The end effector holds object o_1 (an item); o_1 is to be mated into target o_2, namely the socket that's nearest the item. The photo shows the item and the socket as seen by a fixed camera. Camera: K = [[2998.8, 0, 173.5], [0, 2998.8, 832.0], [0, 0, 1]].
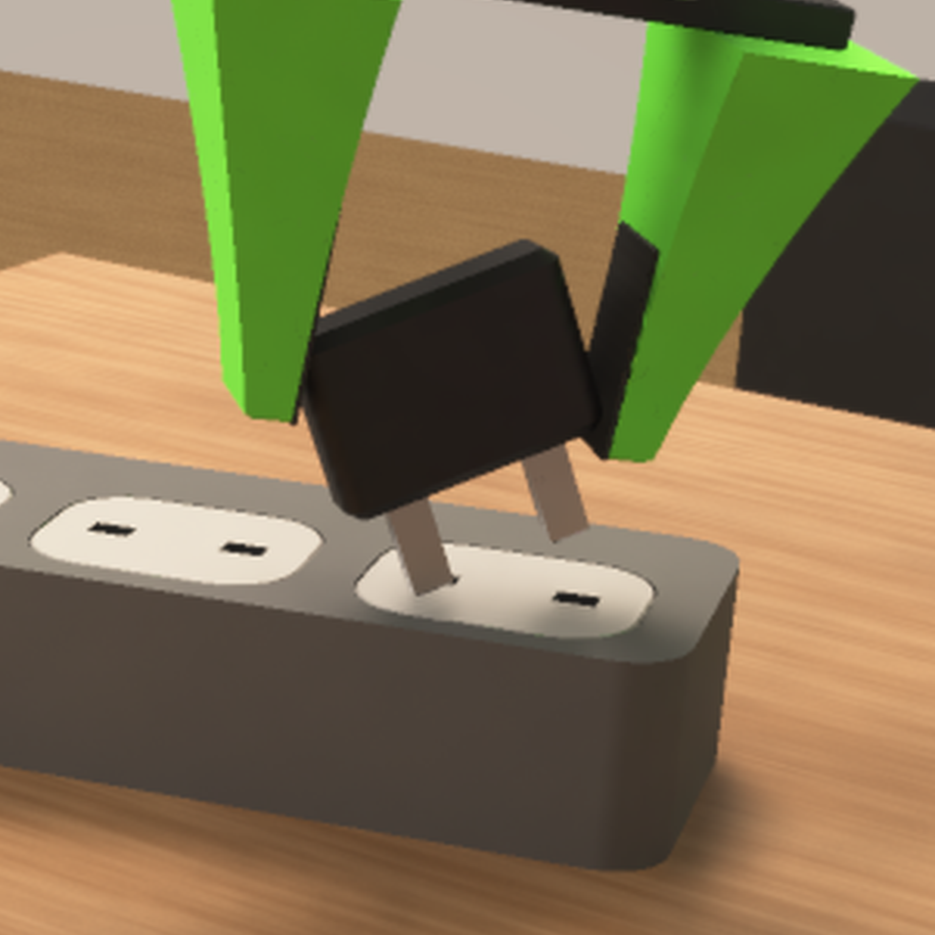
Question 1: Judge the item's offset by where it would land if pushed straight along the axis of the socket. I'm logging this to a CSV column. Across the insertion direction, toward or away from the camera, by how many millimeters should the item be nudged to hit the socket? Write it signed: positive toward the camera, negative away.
-5
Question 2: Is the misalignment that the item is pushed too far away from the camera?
No
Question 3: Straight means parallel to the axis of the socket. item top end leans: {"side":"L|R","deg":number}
{"side":"L","deg":21}
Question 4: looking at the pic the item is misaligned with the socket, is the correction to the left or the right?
to the right
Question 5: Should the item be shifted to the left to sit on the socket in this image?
No
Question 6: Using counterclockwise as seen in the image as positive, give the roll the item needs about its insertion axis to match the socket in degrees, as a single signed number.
-31
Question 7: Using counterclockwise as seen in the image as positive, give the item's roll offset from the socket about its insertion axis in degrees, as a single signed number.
31
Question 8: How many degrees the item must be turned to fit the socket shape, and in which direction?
31° clockwise
